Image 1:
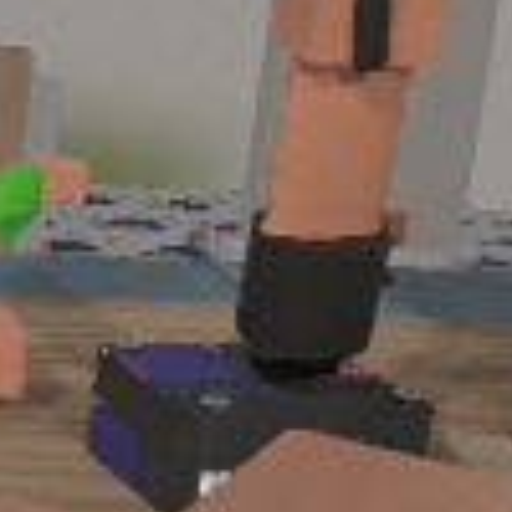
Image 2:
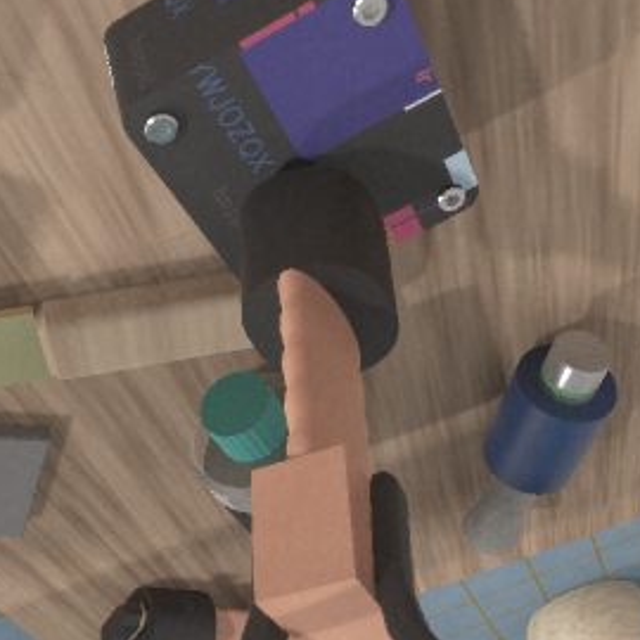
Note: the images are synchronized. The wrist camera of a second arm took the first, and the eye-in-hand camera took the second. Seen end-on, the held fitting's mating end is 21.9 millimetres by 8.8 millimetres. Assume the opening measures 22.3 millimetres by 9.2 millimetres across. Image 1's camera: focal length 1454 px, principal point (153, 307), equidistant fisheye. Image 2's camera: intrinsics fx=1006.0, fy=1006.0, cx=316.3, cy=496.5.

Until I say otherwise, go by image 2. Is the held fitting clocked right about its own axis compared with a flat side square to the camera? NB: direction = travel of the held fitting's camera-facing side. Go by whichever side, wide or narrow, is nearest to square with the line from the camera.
no
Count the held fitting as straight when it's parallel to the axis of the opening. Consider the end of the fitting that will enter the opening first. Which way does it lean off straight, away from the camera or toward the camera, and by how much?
Away from the camera, 3°
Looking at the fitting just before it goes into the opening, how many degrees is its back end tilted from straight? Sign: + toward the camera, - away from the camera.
+3°
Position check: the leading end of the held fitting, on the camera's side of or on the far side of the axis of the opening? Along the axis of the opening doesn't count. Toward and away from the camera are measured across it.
camera's side
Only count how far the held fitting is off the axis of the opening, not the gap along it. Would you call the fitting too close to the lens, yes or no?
Yes
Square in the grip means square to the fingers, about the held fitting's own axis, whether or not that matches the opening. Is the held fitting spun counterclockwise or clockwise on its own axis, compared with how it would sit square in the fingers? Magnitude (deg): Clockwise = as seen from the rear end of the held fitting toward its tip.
0°
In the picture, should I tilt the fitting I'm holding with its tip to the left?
Yes
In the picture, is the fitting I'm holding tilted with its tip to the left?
No
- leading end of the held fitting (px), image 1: (294, 370)
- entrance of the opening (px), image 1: (322, 383)
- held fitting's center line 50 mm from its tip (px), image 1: (340, 131)
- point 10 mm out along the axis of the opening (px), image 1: (330, 335)
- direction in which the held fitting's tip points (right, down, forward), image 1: [-0.13, 0.90, 0.41]
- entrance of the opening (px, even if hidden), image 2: (308, 215)
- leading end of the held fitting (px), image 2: (310, 197)
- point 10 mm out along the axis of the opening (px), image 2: (322, 253)
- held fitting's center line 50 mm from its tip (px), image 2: (329, 423)
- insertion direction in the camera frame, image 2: [-0.25, -0.81, 0.53]
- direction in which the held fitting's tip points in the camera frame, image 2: [-0.06, -0.84, 0.54]
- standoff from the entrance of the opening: 2.2 mm
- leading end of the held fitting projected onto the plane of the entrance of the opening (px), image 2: (307, 189)
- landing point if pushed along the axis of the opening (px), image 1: (293, 380)
